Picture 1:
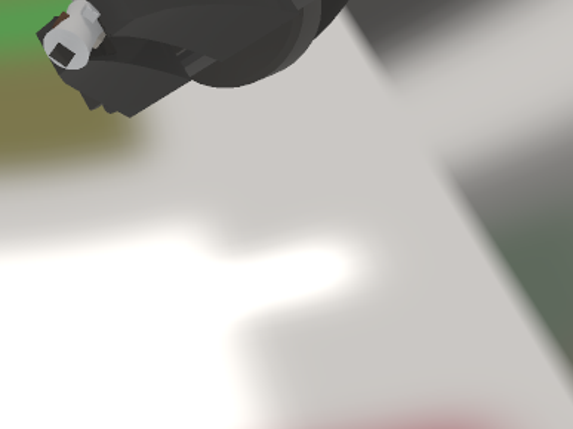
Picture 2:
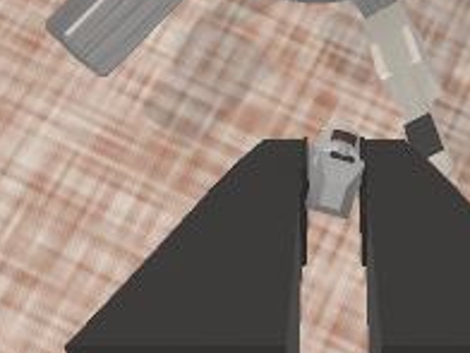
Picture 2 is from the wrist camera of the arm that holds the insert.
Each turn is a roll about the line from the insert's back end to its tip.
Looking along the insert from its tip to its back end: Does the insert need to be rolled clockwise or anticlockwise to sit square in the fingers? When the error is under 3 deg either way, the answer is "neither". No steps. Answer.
Clockwise
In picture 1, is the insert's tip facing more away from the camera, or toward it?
Toward
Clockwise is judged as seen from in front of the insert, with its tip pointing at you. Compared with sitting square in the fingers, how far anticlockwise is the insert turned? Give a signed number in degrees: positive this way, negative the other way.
15
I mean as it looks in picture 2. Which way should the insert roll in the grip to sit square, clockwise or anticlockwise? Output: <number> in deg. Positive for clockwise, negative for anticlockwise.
-15
